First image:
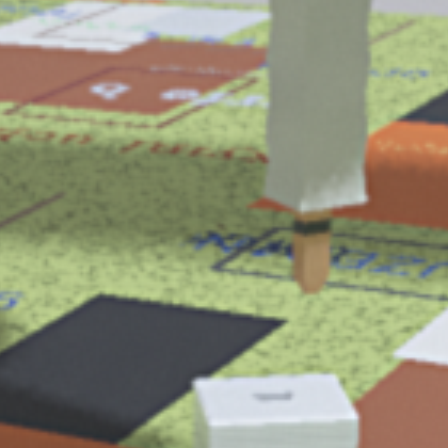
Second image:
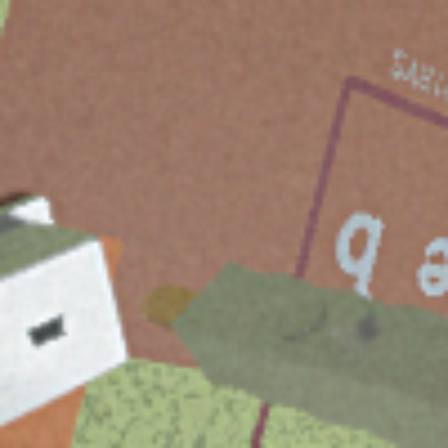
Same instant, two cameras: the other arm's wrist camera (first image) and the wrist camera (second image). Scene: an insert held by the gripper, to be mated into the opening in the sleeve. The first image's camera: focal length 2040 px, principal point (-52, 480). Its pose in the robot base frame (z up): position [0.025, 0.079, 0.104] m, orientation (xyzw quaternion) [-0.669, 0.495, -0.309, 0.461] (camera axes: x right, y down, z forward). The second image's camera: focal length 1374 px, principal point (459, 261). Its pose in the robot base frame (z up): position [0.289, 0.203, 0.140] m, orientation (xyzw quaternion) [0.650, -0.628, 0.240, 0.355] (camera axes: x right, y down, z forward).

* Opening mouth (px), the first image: (273, 396)
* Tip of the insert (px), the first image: (311, 292)
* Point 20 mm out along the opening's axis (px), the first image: (276, 238)
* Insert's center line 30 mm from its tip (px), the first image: (318, 45)
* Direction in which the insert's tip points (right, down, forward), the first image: [0.04, 0.92, 0.38]
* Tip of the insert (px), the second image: (146, 301)
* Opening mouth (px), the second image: (47, 331)
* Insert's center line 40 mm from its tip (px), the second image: (438, 385)
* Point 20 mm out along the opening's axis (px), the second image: (164, 371)
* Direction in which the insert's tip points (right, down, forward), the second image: [-0.76, -0.16, 0.63]
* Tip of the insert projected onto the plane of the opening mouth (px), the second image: (79, 281)
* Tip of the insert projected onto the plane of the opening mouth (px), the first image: (309, 384)
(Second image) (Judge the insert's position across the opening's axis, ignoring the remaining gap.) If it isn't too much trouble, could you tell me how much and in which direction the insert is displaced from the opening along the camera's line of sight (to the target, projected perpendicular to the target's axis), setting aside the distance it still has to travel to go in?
2 mm away from the camera
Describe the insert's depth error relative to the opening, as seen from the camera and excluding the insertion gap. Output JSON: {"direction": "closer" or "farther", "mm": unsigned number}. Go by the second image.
{"direction": "farther", "mm": 2}
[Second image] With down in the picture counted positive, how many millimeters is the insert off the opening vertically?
-6 mm
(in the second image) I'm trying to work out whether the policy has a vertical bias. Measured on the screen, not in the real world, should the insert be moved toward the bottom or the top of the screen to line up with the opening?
Bottom
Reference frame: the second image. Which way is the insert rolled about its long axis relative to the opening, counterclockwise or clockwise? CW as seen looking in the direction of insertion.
Counterclockwise
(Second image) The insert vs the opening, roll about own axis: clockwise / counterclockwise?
Counterclockwise
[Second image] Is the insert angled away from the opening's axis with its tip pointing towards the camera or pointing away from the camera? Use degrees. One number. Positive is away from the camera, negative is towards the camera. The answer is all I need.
0.0
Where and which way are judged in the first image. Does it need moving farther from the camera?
No.
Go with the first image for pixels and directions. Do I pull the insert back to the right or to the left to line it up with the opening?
left
